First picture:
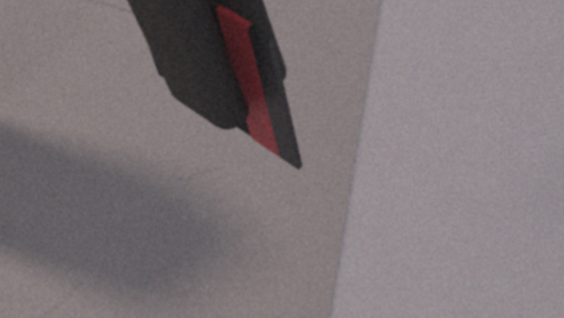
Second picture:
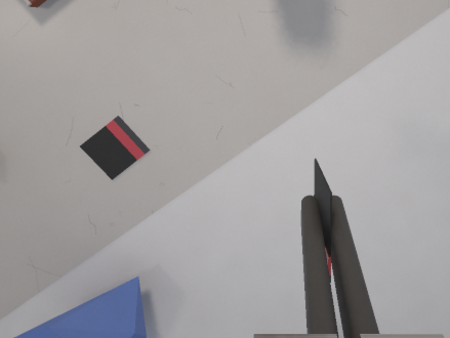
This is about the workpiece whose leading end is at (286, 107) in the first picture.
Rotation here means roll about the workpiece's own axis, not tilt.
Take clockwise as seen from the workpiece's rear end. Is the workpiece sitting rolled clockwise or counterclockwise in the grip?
counterclockwise

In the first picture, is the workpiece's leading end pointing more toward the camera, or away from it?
toward

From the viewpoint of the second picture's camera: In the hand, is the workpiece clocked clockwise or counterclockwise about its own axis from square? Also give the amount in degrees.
counterclockwise, 6°

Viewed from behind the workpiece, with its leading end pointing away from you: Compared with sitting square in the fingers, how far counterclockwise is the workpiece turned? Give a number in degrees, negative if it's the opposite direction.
+6

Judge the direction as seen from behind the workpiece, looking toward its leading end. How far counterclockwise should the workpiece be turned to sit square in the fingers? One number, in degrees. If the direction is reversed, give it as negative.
-6
